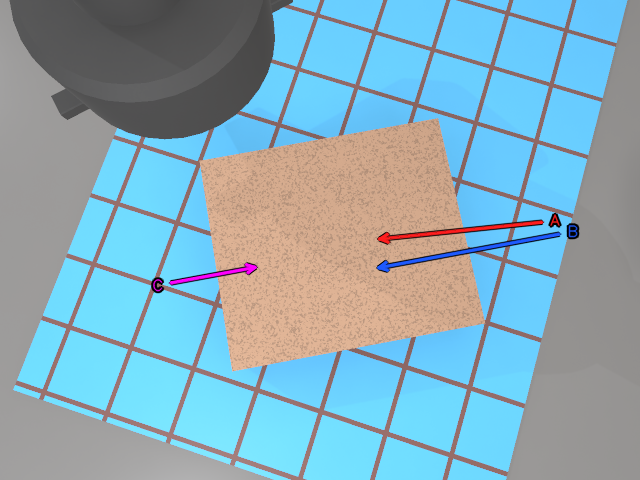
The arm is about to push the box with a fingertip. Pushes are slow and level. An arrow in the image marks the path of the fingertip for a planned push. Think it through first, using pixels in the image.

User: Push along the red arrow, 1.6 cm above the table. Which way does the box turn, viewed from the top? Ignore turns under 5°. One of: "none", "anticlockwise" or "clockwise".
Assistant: Center of mass: (338, 243)
Path: (541, 222) to (379, 238)
The line of the push goes through the center of mass.
That leaves almost no lever to turn it.
Answer: none
